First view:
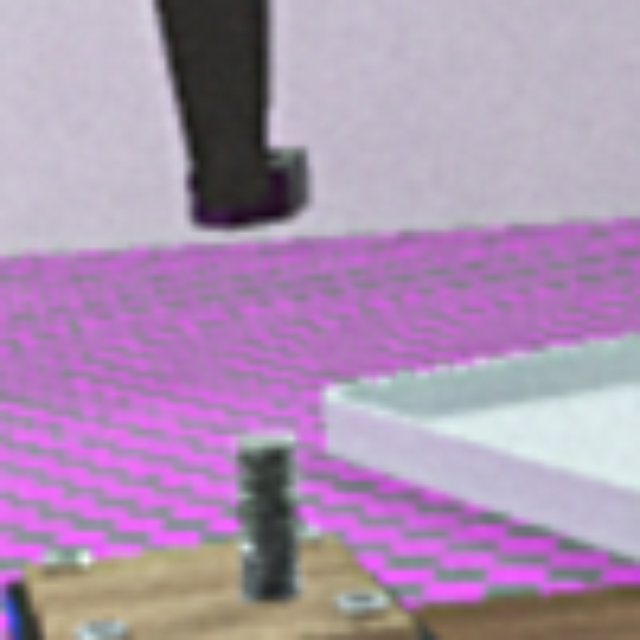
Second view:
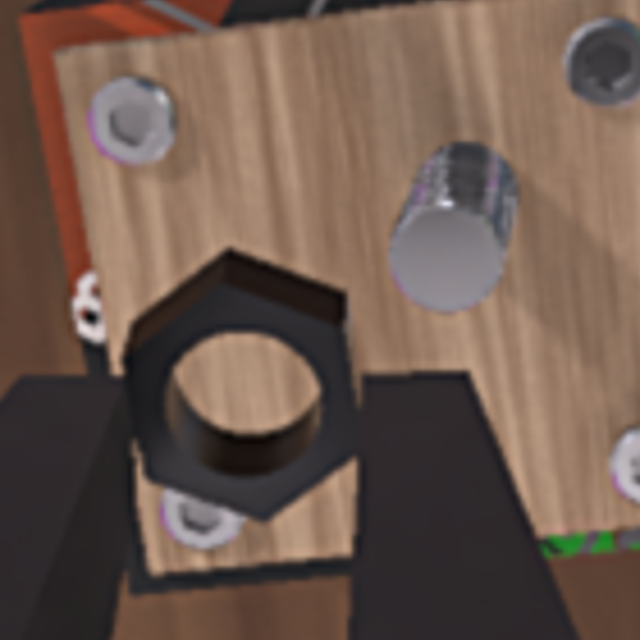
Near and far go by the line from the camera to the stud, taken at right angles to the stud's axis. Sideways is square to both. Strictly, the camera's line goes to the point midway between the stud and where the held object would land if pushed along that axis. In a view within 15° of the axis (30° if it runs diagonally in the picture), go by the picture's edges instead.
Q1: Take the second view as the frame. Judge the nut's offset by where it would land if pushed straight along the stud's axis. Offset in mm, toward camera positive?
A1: -3.6 mm

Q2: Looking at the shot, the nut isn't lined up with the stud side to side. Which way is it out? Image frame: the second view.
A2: Left

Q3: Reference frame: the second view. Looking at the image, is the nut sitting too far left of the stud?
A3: Yes

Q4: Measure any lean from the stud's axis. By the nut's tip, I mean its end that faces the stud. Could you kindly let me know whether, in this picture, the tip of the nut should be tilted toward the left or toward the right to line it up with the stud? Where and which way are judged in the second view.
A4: The tip should be tilted toward the right.

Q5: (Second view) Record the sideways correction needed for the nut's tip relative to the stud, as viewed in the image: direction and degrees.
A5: Right, 6°
